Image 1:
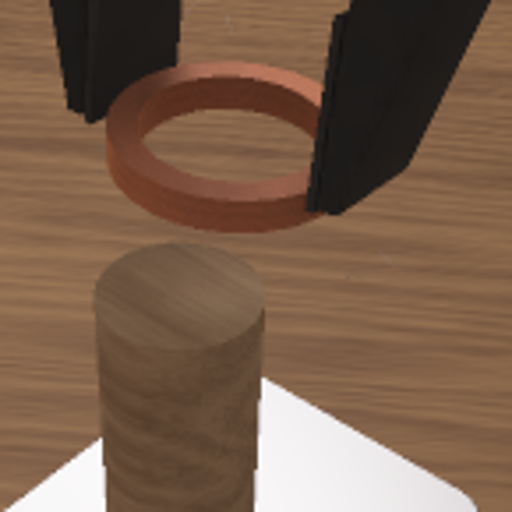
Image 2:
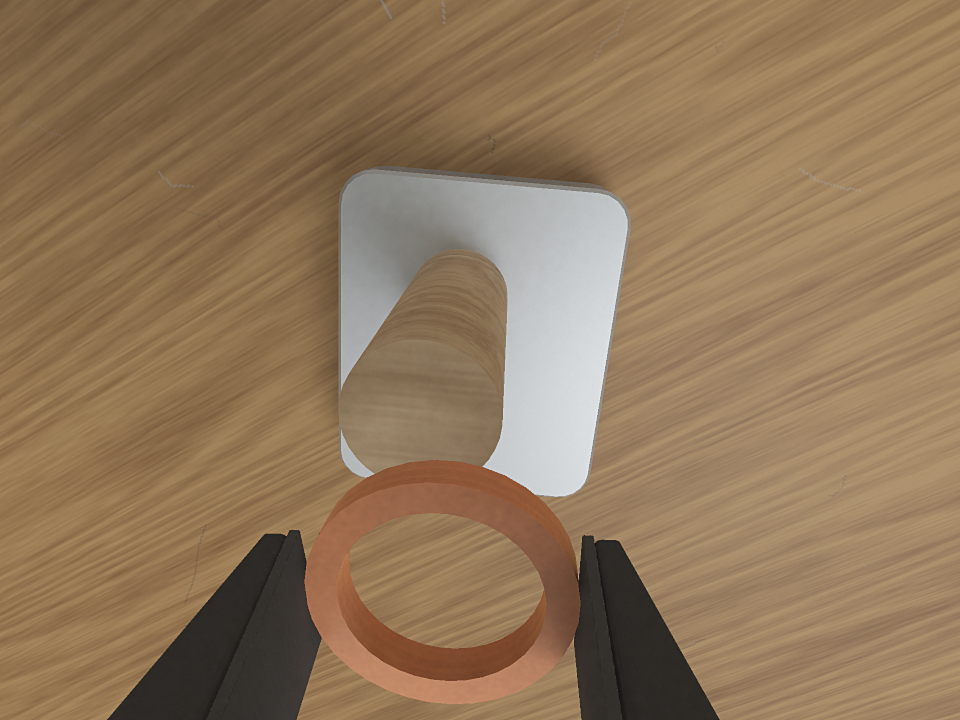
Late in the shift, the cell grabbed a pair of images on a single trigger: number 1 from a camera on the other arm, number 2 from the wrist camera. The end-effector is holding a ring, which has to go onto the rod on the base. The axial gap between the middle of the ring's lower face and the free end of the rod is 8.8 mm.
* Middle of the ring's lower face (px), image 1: [232, 160]
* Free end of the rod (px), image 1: [179, 293]
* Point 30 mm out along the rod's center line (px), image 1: [179, 59]
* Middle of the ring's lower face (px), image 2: [446, 572]
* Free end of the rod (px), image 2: [420, 417]
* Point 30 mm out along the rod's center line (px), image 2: [362, 595]
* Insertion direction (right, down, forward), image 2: [0.05, -0.35, 0.94]
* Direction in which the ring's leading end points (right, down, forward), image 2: [0.08, -0.36, 0.93]
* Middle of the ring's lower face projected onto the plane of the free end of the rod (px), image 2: [453, 526]
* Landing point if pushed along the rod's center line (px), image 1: [230, 220]

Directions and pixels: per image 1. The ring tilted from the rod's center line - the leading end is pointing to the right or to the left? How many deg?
1.7° left

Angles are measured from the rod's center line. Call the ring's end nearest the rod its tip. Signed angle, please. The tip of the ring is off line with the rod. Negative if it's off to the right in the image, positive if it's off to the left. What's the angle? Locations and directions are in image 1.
1.7°

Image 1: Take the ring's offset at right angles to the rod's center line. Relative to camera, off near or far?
Far

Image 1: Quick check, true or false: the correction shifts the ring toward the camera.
True

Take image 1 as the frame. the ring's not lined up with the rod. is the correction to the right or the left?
to the left

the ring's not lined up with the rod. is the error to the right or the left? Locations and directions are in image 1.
to the right
